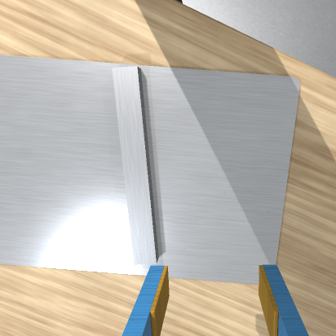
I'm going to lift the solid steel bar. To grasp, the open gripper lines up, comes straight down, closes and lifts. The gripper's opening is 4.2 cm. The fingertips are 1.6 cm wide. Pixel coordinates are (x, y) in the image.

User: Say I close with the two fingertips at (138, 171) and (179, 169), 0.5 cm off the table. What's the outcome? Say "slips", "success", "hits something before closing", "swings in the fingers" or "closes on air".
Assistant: hits something before closing
